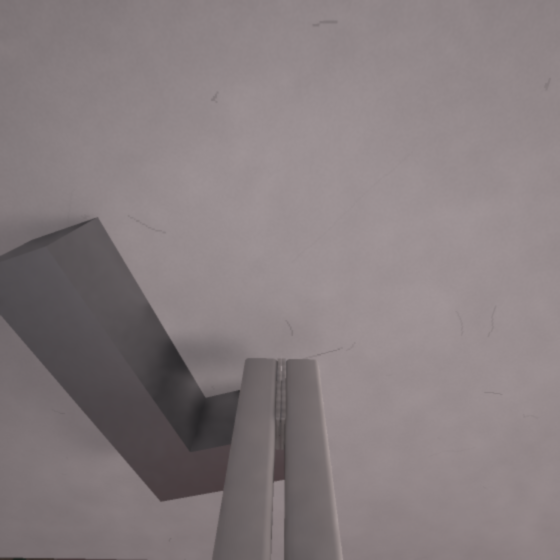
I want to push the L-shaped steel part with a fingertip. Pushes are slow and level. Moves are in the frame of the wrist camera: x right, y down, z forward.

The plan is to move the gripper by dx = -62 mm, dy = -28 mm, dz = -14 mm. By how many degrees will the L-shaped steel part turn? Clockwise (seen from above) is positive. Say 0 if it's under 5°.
-17
